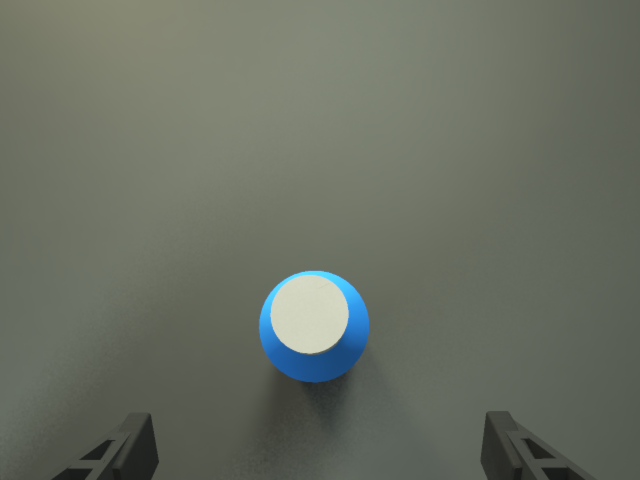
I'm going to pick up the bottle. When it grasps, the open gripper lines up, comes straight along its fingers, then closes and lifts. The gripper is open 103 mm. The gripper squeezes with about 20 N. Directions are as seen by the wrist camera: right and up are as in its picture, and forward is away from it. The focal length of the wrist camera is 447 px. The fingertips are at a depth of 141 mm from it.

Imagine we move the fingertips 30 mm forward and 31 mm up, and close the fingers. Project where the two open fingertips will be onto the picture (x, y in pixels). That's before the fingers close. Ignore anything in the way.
(185, 323) and (454, 320)

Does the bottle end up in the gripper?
Yes.

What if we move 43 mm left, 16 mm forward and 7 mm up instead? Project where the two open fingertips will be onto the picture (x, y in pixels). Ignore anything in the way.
(49, 396) and (341, 395)

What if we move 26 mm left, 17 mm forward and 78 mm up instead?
(99, 197) and (389, 192)

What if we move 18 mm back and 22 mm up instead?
(131, 389) and (507, 387)

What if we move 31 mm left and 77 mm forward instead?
(150, 368) and (361, 367)

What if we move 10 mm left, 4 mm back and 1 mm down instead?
(118, 447) and (453, 446)

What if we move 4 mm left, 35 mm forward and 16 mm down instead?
(176, 438) and (439, 438)
